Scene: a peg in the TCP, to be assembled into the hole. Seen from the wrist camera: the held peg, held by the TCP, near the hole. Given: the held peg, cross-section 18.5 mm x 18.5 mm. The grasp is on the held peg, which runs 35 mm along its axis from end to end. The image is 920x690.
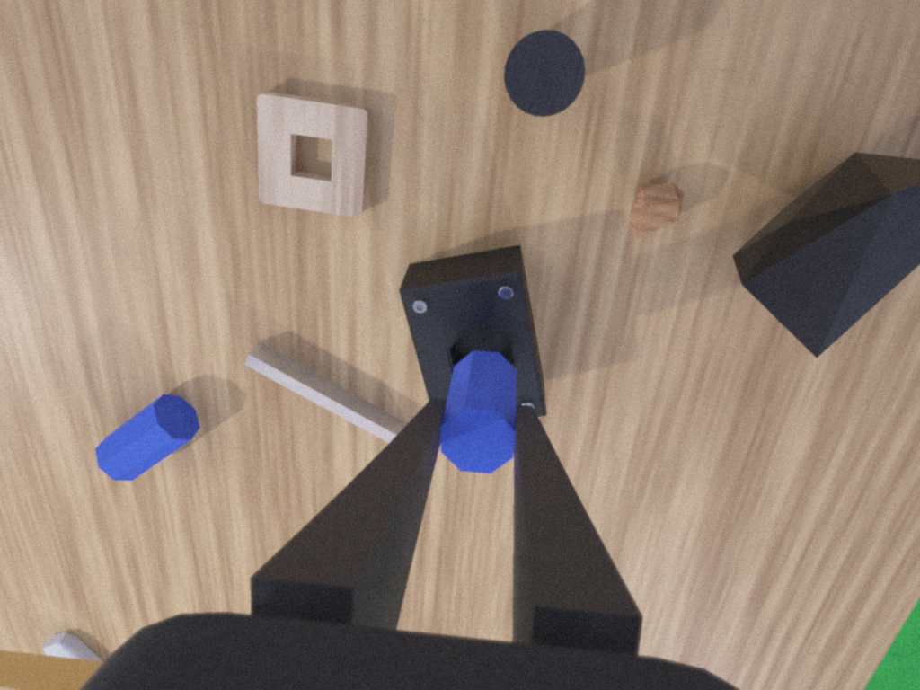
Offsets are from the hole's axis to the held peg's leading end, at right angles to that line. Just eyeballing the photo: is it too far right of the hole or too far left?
It's too far right.

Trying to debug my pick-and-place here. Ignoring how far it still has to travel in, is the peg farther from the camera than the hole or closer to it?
Farther

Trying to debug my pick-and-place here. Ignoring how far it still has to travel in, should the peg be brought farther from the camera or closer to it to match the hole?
Closer

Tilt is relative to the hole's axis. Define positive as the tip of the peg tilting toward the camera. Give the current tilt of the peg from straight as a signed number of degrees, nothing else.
-5

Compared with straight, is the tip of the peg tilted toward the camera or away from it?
The tip is tilted 5° away from the camera.
